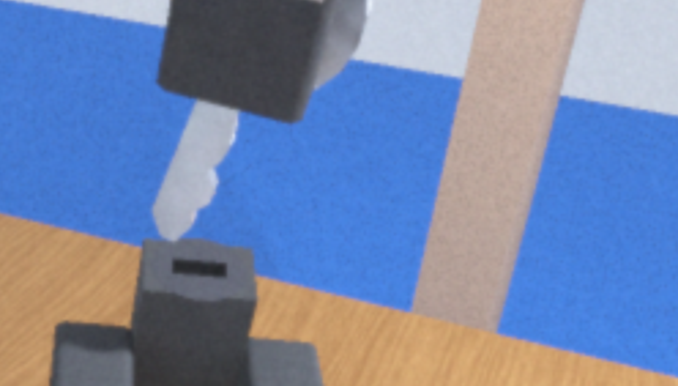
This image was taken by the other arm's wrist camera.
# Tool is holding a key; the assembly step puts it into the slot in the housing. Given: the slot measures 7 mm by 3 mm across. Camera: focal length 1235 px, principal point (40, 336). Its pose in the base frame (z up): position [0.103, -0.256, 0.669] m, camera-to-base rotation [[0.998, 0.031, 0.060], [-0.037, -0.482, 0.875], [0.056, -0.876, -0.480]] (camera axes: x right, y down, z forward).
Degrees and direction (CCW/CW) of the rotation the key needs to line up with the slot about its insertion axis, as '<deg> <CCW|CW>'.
16 CCW

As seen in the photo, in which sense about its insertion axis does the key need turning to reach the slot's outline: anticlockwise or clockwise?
anticlockwise

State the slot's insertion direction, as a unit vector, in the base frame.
[0.00, 0.25, -0.97]

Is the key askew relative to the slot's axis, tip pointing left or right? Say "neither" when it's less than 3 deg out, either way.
left

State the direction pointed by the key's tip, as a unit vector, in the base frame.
[-0.19, 0.26, -0.95]

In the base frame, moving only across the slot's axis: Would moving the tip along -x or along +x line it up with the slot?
+x

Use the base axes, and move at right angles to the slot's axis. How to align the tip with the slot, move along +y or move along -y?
-y

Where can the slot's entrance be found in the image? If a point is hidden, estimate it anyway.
(199, 268)

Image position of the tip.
(169, 233)

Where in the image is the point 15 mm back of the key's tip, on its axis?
(211, 137)

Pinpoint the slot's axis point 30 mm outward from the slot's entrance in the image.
(240, 59)

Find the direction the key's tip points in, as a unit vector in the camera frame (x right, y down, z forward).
[-0.25, 0.70, 0.67]

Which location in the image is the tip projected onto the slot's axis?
(204, 243)

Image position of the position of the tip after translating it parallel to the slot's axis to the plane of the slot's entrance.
(165, 258)

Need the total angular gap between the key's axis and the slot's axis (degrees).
11 deg
